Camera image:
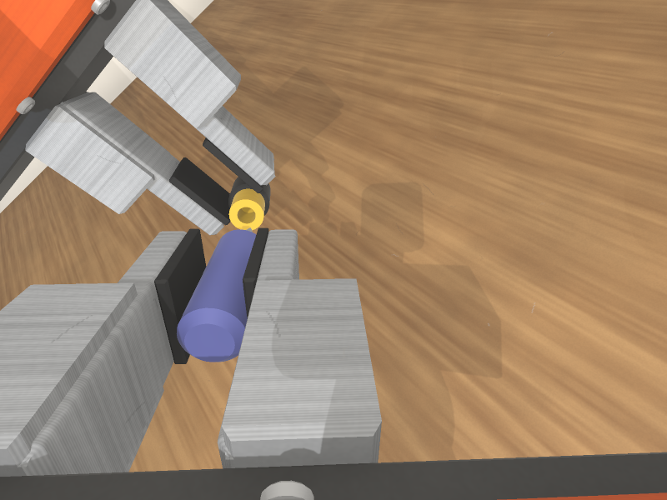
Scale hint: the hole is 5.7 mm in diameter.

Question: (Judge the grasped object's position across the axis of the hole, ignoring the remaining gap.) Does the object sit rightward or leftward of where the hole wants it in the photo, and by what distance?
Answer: Rightward, 1.9 mm

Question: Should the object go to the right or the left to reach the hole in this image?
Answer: The left

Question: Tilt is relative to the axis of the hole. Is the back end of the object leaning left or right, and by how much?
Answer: Left, 4°

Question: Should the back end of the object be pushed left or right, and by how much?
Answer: Right, 4°

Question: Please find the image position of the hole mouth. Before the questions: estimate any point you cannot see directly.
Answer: (246, 215)

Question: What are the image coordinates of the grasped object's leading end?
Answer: (250, 228)

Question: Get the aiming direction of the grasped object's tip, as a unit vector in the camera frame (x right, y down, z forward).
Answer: [-0.04, -0.46, 0.89]

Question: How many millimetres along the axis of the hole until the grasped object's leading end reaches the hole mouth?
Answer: 8.1 mm

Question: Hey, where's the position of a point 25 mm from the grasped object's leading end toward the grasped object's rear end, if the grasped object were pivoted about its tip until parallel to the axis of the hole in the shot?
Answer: (242, 272)

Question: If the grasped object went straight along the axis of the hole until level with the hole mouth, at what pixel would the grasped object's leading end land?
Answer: (252, 217)

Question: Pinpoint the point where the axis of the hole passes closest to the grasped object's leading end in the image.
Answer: (244, 226)

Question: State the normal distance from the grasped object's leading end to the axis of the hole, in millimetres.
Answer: 1.9
